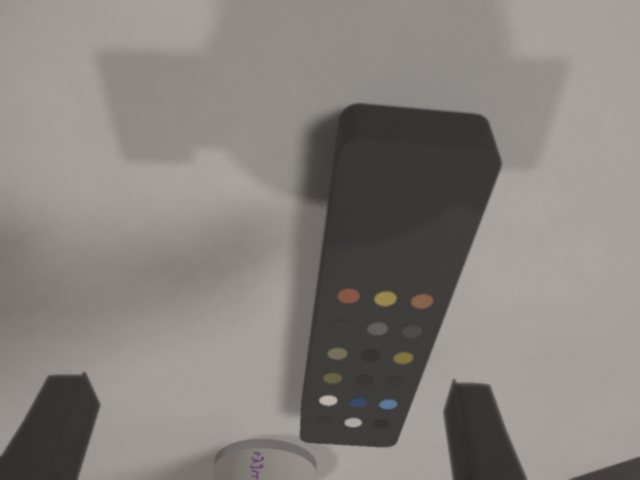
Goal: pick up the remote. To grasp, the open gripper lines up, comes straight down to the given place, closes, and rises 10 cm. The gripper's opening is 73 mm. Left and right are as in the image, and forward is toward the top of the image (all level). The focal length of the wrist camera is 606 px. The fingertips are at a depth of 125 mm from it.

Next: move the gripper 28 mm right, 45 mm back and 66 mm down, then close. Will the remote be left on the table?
No.

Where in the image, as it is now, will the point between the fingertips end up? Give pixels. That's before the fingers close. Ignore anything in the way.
(377, 292)

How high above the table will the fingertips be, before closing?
11 mm

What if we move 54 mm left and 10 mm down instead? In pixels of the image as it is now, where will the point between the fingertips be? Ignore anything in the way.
(27, 347)

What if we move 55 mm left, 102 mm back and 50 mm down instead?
(152, 419)

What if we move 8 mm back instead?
(272, 412)

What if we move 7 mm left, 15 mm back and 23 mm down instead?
(253, 341)
